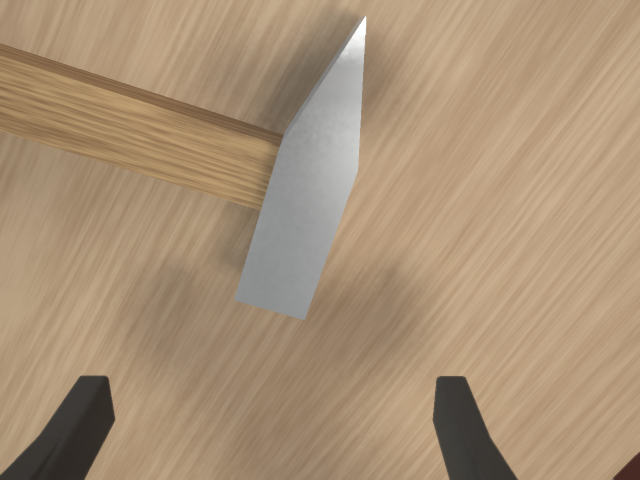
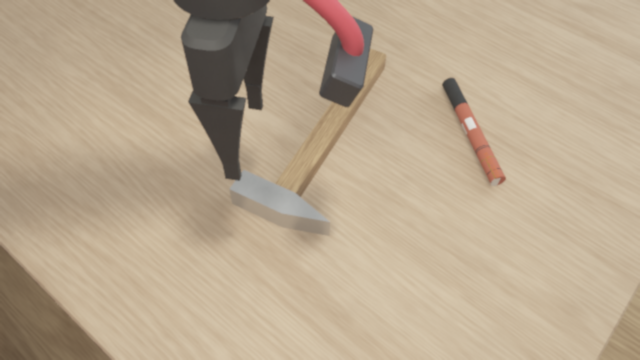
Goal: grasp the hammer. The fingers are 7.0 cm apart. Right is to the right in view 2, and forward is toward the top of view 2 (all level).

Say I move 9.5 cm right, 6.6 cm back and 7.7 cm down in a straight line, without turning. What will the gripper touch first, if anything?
Nothing
